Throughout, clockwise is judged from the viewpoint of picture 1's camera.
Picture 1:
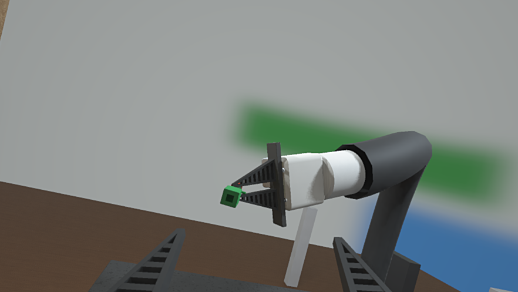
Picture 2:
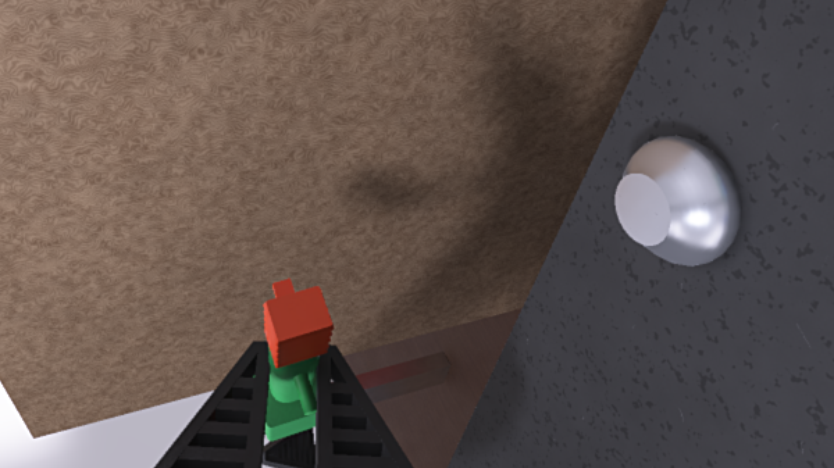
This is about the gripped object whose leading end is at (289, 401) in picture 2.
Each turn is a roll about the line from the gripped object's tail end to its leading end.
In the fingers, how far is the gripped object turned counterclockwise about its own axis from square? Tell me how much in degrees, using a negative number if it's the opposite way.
-21
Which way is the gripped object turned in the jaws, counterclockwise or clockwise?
Clockwise
